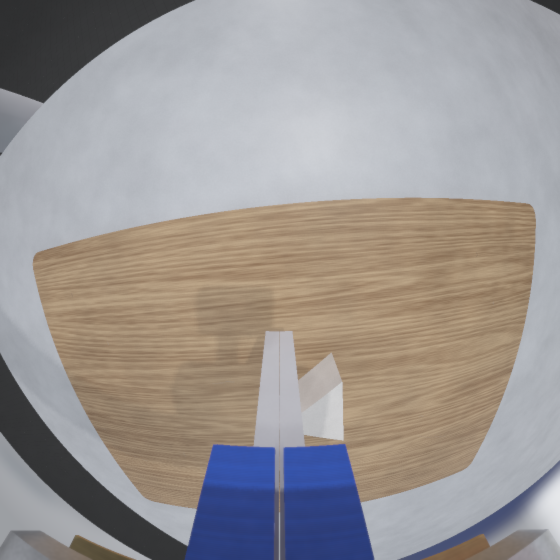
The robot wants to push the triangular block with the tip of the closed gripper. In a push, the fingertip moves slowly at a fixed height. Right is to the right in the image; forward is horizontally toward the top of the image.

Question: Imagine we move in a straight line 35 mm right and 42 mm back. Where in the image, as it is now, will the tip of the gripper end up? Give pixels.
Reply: (335, 394)

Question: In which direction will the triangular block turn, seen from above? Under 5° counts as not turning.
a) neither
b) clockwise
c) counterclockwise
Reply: b

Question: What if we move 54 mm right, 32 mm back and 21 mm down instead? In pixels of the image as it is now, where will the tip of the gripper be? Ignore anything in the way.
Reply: (357, 363)
